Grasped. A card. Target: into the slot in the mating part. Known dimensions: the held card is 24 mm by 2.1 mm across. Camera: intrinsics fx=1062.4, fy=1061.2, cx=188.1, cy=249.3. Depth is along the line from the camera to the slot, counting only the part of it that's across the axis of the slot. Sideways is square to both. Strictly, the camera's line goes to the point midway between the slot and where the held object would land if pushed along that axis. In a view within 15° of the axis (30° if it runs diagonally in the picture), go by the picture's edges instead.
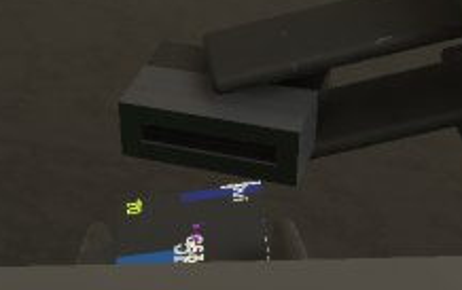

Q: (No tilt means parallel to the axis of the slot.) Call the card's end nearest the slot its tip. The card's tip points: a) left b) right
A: a
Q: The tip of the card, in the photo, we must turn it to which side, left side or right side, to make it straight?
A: right
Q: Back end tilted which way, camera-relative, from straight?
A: Toward the camera.
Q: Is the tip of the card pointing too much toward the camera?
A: No
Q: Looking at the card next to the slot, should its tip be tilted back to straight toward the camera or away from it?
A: Its tip should be tilted back toward the camera.
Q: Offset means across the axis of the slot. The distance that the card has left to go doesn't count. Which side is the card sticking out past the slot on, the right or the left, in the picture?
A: right
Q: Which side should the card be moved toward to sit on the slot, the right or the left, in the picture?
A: left
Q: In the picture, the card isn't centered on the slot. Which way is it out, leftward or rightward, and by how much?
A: Rightward, 1.9 mm
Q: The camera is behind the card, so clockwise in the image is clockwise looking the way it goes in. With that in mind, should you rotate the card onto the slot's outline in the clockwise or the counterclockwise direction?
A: Rotate it in the clockwise direction.
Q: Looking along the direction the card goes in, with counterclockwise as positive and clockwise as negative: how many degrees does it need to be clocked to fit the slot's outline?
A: -8°
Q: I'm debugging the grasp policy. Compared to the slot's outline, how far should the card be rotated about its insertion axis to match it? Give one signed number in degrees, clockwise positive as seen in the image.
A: 8°
